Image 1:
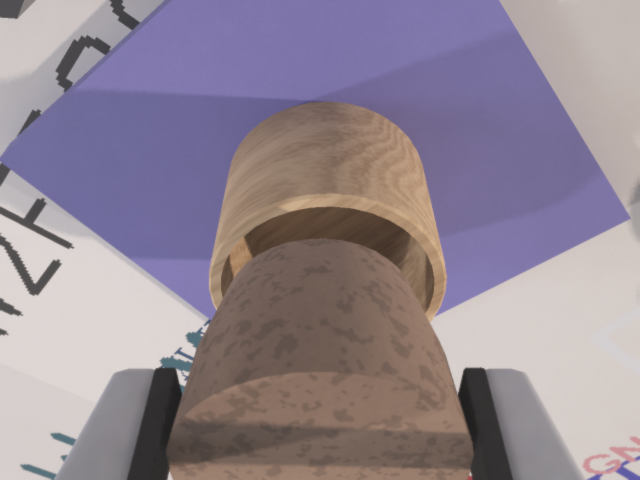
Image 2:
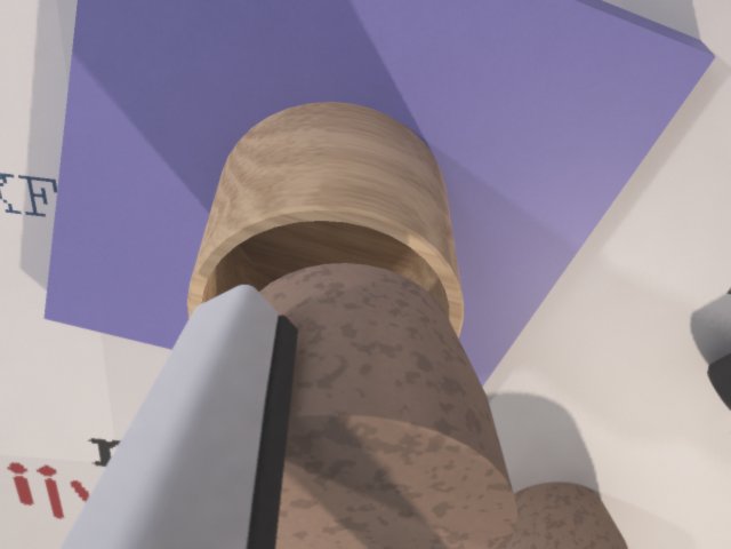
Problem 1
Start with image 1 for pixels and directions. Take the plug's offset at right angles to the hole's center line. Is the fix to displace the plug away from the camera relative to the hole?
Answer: Yes

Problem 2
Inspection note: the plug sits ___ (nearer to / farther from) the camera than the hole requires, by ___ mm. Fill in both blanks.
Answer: Nearer to, 3.9 mm

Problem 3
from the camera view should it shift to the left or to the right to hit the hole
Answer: to the right

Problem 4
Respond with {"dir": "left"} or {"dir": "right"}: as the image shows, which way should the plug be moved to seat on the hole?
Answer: {"dir": "right"}
